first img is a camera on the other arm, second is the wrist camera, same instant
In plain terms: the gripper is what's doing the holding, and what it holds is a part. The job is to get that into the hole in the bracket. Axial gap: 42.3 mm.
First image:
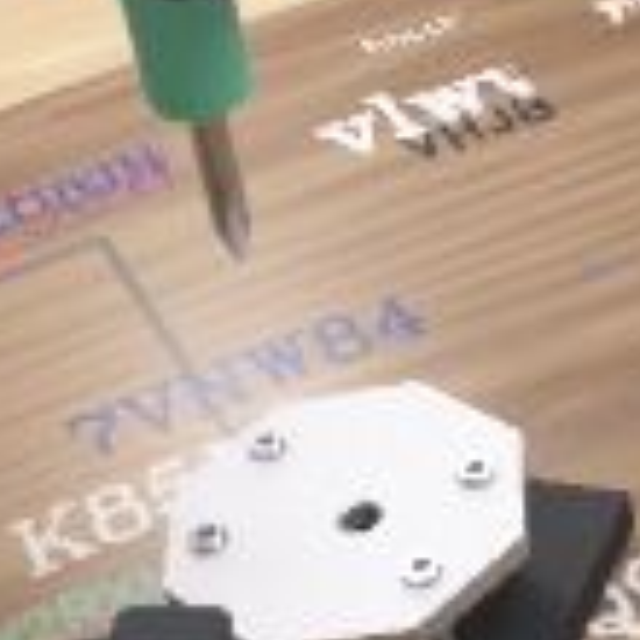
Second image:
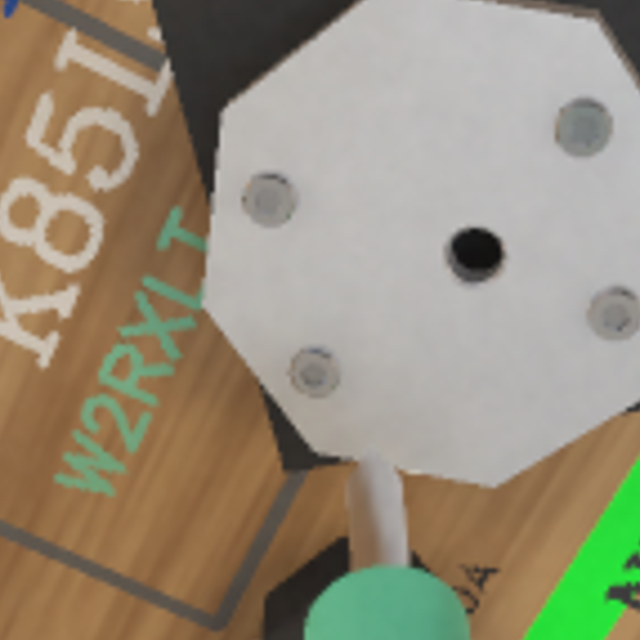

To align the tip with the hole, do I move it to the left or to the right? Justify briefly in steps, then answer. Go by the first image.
Tip at (241, 260), hole at (359, 516)
Gap along the axis ≈ 42.3 mm
Pushed straight in, it lands at (328, 514)
Its miss has a component of 28.5 px to the left
Scale that way ≈ 7.72 px/mm
Offset = 28.5 / 7.72 = 3.7 mm
Answer: Right
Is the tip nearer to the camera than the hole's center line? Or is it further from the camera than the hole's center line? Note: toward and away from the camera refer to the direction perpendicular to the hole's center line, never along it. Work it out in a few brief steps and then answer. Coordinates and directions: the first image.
The first image: tip at (241, 260), hole at (359, 516)
The second image: tip at (370, 448), hole at (474, 257)
Let g be the gap along the axis, d the offset away from the first image's camera, and s the offset to the right in the first image
s ≈ -3.7 mm
In the first image it looks 33.2 mm out along the axis: 0.75 g + 0.66 d + 0.01 s = 33.2
In the second image it looks -3.7 mm across the axis (right is positive): -0.91 d + 0.42 s = -3.7
Solving: g = 42.2 mm, d = 2.4 mm
Answer: Further
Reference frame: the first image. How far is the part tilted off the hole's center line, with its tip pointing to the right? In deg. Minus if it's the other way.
-4
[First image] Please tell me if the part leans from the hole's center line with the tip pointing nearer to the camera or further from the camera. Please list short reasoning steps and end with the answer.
Tip at (241, 260)
30 mm back along its center line: (195, 71)
If it were straight, that would be at (169, 49)
The difference has a component of 23.8 px nearer to the camera
At about 4.29 px/mm, that's 23.8 / 4.29 = 5.5 mm
Its rear end leans asin(5.5 / 30) = 11° that way, so its tip points further from the camera
Answer: Further
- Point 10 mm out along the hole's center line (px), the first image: (340, 460)
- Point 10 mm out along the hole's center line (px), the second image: (463, 293)
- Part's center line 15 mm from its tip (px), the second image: (378, 543)
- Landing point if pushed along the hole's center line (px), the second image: (432, 270)
